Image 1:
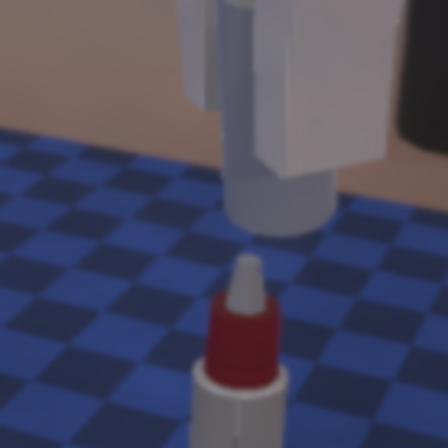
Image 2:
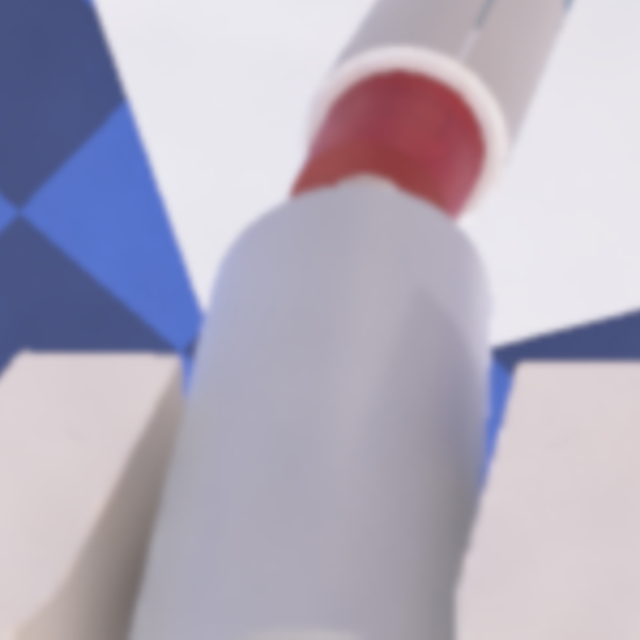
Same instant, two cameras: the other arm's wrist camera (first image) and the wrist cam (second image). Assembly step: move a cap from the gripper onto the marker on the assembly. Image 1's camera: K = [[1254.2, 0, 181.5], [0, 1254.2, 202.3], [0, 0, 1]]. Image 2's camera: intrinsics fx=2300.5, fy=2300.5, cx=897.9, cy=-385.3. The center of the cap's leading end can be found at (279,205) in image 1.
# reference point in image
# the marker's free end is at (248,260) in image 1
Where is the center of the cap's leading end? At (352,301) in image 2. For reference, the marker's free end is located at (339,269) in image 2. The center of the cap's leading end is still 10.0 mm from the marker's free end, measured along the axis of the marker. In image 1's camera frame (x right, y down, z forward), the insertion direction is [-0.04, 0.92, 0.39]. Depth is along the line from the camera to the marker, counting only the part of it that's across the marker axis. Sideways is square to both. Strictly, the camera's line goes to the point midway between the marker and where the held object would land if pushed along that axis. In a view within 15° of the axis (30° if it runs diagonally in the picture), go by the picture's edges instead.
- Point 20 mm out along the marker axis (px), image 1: (257,136)
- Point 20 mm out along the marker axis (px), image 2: (253,433)
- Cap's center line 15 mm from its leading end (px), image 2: (329,471)
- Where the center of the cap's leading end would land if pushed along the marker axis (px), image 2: (389,228)
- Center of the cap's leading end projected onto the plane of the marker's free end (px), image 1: (274,266)
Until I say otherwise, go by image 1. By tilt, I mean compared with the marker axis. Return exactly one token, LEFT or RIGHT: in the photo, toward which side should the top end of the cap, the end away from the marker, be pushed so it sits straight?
RIGHT
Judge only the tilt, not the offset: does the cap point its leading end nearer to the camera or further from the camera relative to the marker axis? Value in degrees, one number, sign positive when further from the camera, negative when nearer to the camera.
+11
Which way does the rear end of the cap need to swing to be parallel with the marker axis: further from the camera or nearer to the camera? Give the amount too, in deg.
11 degrees further
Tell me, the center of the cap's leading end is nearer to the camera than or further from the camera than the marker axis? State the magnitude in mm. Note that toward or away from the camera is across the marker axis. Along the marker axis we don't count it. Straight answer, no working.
1.7 mm nearer
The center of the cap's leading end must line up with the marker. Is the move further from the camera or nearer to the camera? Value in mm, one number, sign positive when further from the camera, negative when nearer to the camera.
+1.7
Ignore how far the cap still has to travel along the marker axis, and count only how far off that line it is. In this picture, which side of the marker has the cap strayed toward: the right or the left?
It has strayed toward the right.
